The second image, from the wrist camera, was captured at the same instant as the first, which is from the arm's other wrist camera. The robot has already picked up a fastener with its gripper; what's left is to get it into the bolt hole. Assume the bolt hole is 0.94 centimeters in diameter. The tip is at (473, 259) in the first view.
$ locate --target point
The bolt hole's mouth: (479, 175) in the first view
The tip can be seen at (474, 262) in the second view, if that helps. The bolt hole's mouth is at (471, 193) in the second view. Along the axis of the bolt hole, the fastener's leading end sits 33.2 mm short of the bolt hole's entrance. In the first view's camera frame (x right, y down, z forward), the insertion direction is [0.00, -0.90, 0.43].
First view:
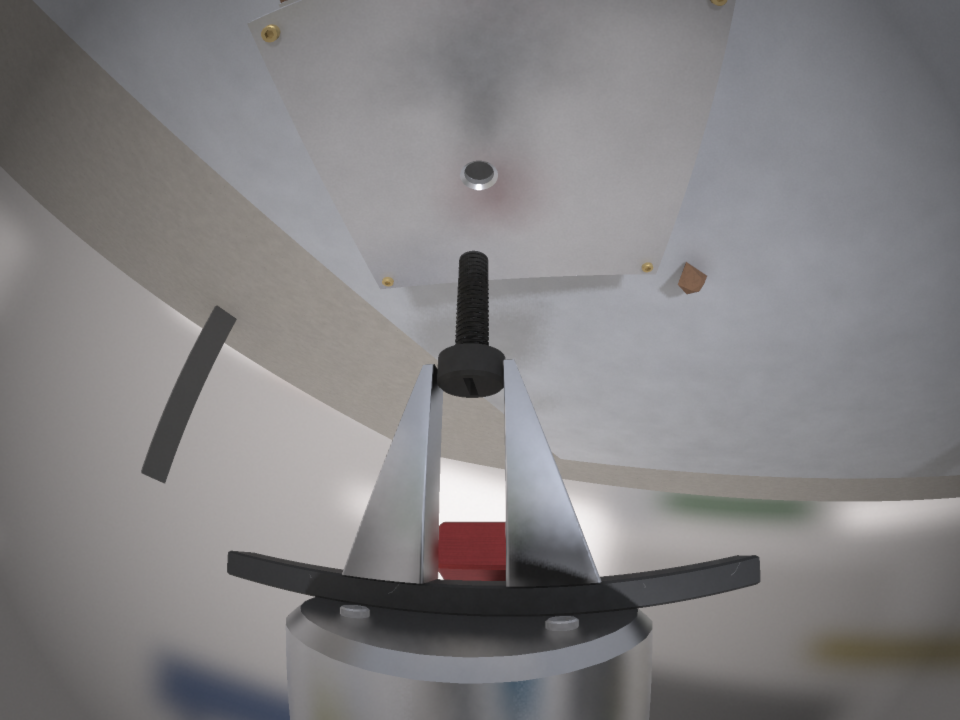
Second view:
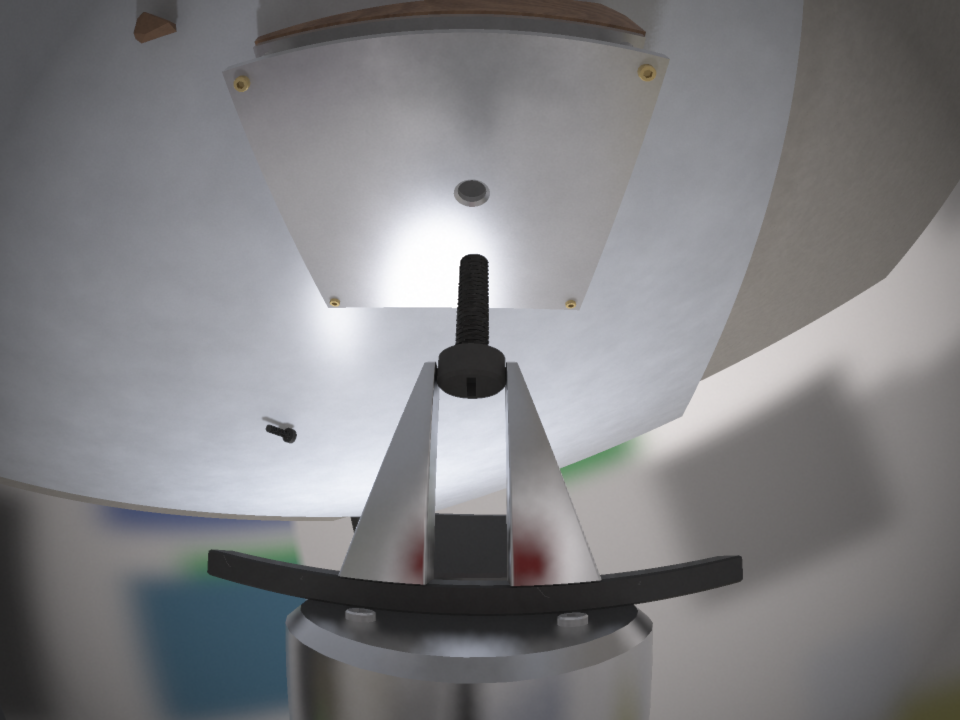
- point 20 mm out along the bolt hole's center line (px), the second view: (470, 235)
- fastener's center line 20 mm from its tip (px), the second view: (472, 325)
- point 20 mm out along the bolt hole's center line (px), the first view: (478, 217)

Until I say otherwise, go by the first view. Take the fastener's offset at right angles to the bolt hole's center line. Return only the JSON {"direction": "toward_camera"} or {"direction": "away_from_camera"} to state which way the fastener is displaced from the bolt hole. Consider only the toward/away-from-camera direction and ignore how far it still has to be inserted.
{"direction": "away_from_camera"}

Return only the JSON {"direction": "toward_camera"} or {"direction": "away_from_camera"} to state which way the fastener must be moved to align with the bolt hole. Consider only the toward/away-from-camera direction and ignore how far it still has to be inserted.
{"direction": "toward_camera"}
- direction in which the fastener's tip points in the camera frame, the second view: [0.00, -0.89, 0.45]

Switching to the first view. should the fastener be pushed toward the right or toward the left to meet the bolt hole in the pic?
toward the right
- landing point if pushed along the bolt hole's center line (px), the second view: (476, 186)
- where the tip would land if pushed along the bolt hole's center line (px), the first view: (475, 183)
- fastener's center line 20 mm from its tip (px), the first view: (472, 324)
